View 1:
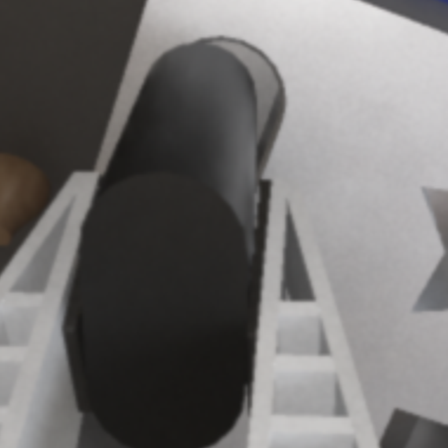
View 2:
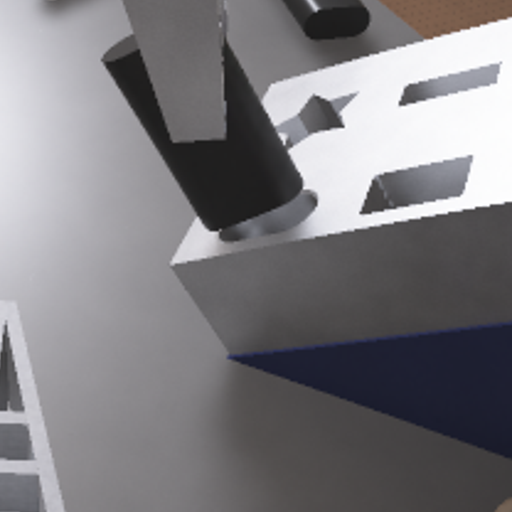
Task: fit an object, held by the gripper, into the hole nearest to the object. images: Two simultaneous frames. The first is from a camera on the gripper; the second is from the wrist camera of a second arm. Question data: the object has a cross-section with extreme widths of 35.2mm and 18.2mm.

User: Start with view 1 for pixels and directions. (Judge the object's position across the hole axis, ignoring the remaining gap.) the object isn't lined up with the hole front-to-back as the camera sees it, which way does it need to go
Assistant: back, away from the camera

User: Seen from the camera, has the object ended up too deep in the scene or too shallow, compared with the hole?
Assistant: Too shallow

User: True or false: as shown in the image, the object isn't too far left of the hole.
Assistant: False

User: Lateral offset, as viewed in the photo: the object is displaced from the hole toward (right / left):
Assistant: Left

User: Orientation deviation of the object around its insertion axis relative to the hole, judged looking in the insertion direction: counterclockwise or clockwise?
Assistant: counterclockwise

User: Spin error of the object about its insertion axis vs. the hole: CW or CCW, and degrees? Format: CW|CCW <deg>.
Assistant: CCW 19

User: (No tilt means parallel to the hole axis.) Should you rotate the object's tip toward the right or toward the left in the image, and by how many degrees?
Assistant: Toward the right, 2°

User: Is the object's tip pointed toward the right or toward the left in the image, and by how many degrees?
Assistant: Toward the left, 2°
